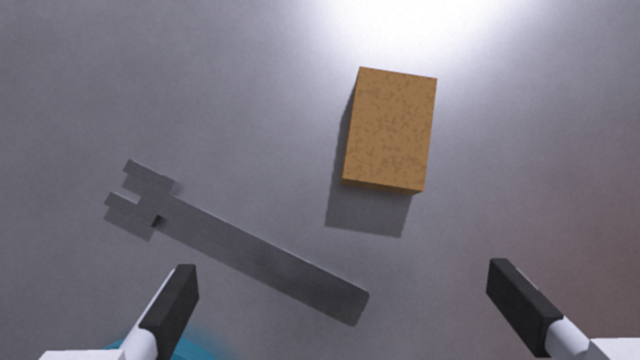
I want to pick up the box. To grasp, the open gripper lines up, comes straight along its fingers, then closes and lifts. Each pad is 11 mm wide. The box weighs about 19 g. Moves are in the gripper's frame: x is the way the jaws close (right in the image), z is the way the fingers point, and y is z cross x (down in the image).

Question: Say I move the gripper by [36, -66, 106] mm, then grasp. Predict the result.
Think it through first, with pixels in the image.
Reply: Open fingertips: [303, 76] and [481, 74]
Their height above the table: 31 mm
Way in: clear.
Between the pads: nothing. They close 4 mm short of it.
Answer: The fingers miss it, and close on air.
